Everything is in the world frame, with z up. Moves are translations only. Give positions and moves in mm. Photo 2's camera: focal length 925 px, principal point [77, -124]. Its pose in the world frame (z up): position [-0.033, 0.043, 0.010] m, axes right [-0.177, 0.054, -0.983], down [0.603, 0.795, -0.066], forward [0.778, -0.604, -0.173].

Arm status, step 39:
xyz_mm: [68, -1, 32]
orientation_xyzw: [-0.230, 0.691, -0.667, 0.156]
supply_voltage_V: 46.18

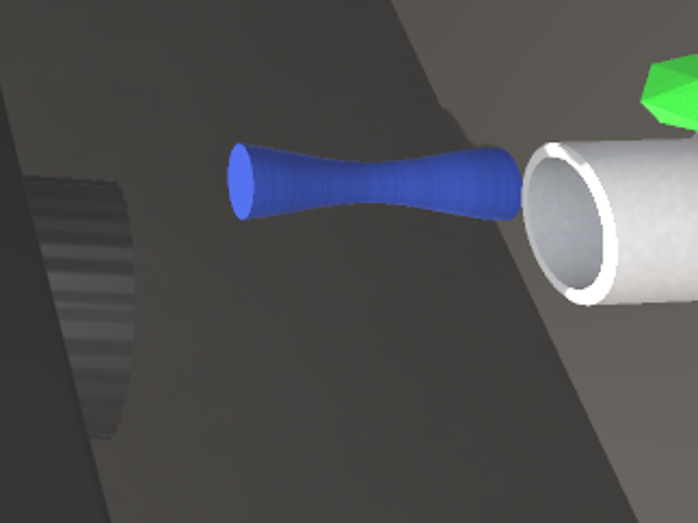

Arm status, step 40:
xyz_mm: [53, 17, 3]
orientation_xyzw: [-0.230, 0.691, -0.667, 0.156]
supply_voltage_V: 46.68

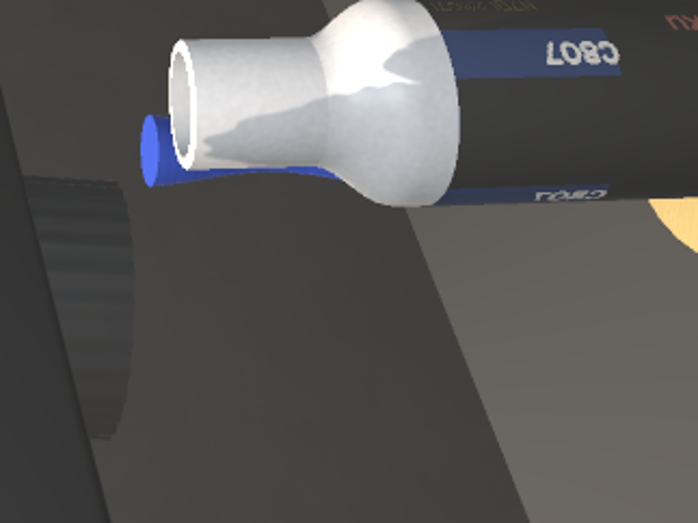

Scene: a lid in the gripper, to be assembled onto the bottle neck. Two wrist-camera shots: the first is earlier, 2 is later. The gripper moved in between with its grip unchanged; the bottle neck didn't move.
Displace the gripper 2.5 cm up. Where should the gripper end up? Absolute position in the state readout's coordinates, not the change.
[53, 17, 28]
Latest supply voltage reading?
46.68 V
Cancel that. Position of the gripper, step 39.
[68, -1, 32]
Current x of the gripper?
53 mm
